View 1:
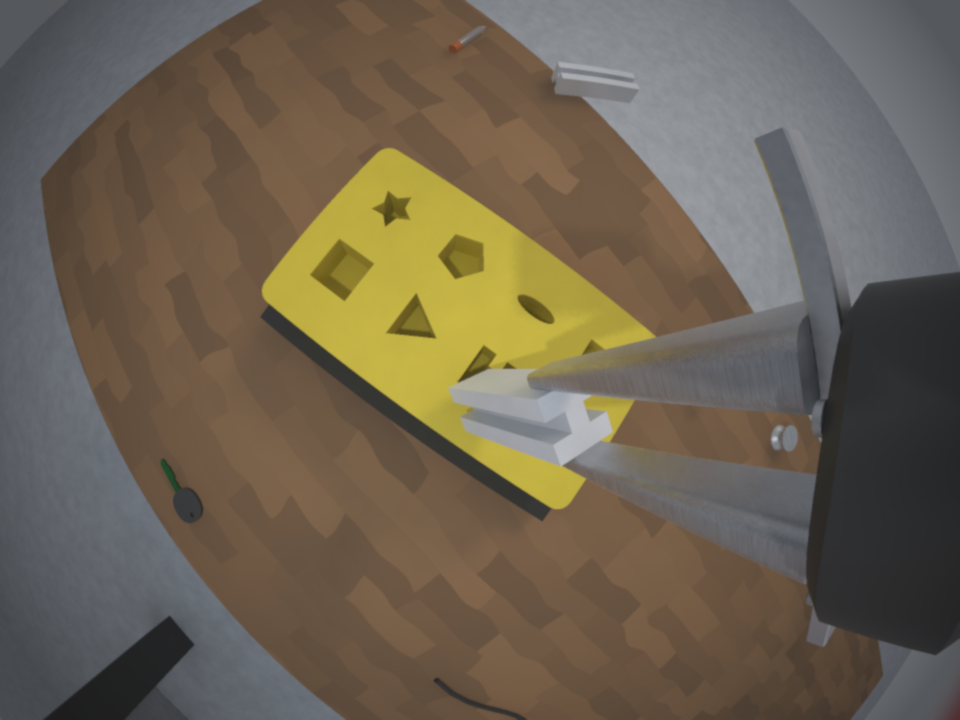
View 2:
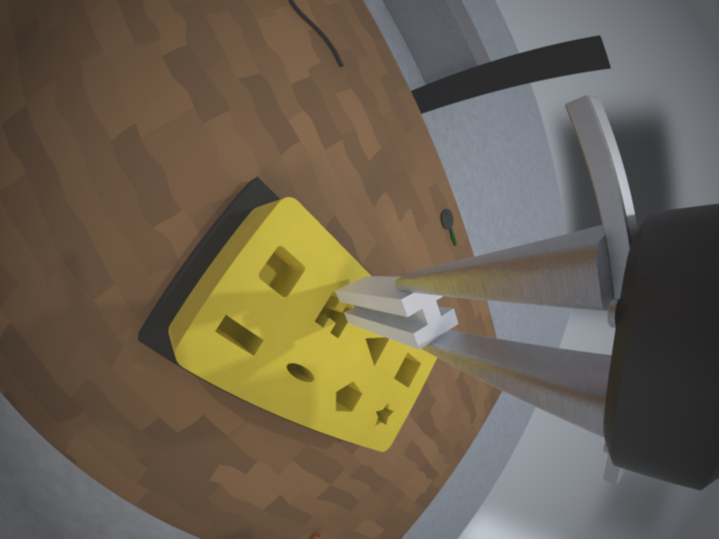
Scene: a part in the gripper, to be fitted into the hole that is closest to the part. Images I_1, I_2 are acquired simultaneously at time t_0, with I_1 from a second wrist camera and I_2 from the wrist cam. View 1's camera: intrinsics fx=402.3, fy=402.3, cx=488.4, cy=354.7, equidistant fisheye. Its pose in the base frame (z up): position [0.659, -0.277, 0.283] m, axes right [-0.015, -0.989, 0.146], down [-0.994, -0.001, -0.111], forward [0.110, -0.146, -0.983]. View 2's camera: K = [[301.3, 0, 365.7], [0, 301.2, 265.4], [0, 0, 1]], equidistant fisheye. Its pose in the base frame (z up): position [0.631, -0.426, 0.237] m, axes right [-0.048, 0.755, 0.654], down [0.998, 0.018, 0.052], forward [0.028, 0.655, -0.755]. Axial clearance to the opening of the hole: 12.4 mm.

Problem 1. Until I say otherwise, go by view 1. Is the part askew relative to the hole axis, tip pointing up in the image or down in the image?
Up
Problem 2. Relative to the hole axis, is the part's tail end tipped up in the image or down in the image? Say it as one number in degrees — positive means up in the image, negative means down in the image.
-4.1
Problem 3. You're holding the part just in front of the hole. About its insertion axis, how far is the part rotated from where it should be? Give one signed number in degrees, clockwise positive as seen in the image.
+30.7°
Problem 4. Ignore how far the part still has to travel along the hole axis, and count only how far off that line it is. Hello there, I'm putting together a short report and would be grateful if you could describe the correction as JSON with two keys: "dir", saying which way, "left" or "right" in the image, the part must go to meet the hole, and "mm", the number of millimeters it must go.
{"dir": "right", "mm": 8}
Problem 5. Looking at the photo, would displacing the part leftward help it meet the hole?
No
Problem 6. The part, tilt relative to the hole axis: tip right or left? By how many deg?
Left, 16.3°
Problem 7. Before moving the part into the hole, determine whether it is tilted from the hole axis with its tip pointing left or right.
Left
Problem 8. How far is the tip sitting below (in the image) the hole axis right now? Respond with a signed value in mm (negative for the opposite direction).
12
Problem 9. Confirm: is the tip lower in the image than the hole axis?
Yes
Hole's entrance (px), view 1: [489, 376]
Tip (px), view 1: [477, 399]
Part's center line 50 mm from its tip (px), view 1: [528, 408]
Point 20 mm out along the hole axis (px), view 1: [495, 374]
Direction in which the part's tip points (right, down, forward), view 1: [-0.42, 0.03, 0.91]
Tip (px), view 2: [357, 299]
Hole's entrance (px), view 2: [335, 315]
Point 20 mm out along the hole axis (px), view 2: [354, 320]
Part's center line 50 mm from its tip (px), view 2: [395, 306]
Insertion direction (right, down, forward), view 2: [-0.65, -0.05, 0.75]
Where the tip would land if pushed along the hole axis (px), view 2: [345, 297]
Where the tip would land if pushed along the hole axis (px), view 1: [474, 399]
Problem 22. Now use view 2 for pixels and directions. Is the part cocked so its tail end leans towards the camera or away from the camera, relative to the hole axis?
Towards
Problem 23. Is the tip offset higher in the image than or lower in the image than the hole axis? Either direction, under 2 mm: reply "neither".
Higher
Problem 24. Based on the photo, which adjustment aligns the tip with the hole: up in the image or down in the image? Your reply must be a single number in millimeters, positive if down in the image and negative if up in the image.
14
